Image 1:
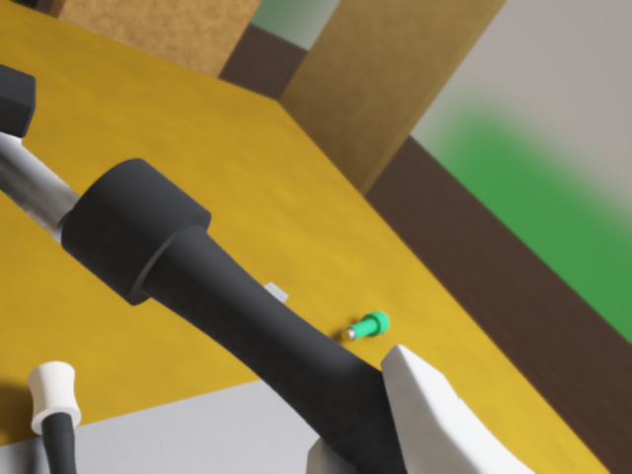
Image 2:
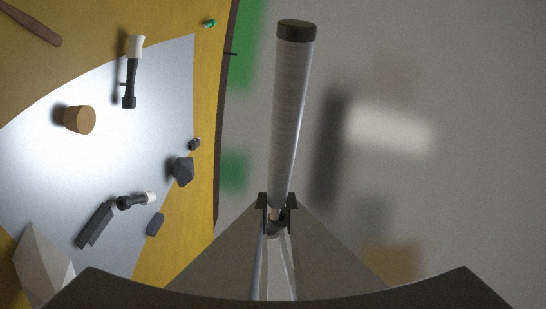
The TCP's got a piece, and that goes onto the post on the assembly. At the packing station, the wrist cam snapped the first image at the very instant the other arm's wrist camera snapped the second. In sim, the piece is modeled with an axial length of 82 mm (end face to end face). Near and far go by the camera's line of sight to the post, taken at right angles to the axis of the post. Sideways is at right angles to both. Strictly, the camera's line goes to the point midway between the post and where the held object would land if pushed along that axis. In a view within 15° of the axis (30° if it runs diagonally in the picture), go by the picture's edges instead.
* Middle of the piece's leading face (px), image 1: [105, 204]
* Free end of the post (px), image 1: [75, 224]
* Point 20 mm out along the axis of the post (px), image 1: [167, 306]
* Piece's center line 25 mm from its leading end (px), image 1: [236, 310]
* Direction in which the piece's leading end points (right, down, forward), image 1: [-0.78, -0.62, 0.10]
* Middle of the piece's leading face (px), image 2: [280, 215]
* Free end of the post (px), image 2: [274, 216]
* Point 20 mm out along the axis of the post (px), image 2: [273, 226]
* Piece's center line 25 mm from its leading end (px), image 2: [275, 222]
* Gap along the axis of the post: 2.0 mm
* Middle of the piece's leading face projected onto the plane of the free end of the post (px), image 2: [280, 214]
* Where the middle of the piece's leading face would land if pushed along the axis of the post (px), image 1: [96, 196]
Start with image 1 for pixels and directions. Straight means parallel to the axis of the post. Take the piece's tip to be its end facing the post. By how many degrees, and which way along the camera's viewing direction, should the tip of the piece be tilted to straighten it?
13° away from the camera
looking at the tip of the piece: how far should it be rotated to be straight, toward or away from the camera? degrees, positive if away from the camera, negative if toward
+13°
